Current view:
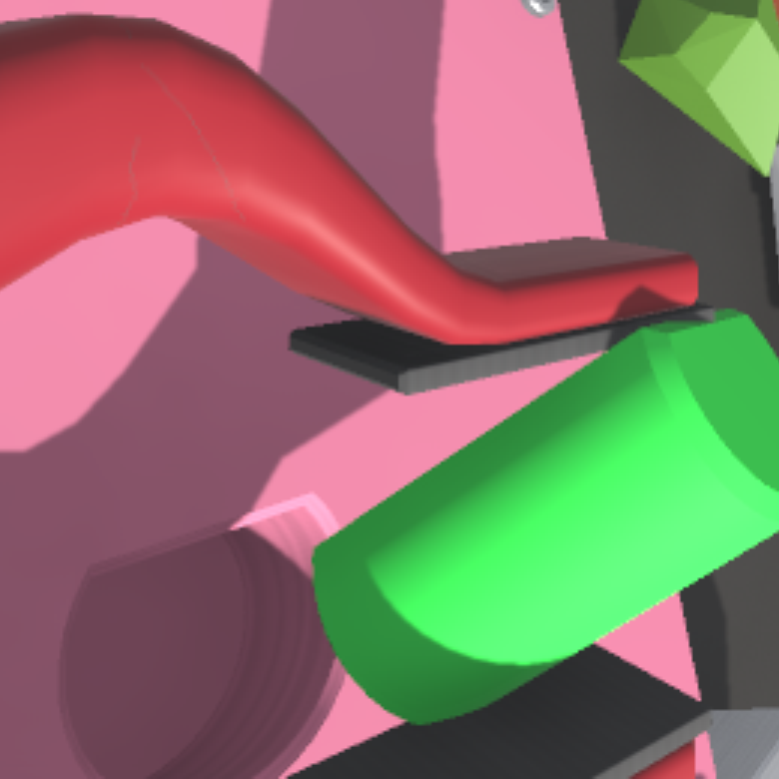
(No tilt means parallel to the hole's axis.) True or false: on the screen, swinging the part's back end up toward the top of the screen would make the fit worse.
True

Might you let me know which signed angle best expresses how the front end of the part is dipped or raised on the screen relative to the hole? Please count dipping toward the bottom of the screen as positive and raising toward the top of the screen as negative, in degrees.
+21.5°

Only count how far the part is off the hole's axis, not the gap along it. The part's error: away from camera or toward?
Away from the camera.

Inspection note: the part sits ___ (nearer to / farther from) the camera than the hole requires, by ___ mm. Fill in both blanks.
Farther from, 6.9 mm

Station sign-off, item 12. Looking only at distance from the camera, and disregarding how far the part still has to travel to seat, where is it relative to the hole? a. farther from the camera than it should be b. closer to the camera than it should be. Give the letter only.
a

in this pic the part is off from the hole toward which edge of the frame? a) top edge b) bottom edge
a

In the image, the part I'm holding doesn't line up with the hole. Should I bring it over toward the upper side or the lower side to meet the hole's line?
lower

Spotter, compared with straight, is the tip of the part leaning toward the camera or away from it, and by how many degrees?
Toward the camera, 7.2°

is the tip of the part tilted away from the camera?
no
